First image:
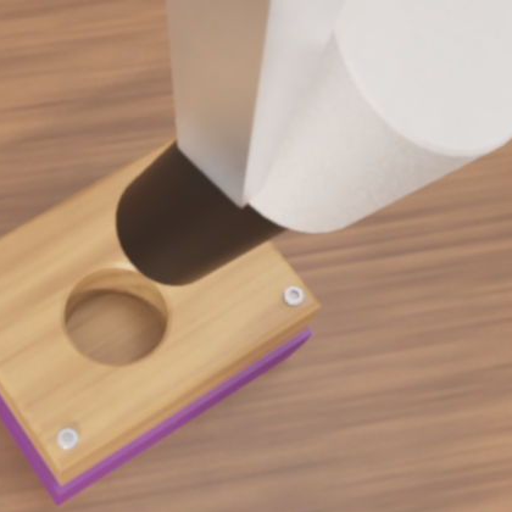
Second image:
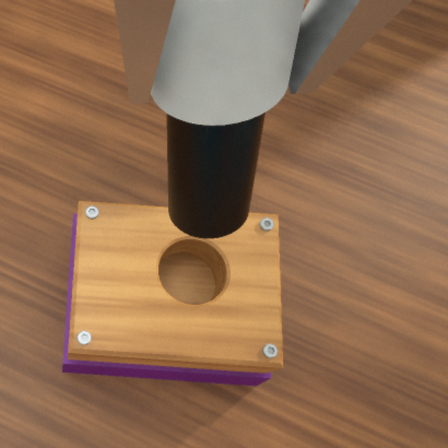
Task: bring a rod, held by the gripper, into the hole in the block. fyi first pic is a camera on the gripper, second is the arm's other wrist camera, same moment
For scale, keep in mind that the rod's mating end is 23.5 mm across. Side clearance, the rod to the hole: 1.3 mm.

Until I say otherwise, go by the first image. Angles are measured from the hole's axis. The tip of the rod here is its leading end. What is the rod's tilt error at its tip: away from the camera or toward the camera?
The tip is off by 5° away from the camera.
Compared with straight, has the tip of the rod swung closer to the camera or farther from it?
farther
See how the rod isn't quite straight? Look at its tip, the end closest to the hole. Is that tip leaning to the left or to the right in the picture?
Left
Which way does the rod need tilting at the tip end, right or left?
Right
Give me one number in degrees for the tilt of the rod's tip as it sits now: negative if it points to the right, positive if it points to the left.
+21°
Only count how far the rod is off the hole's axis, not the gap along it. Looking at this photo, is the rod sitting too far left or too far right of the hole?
It's sitting too far right.
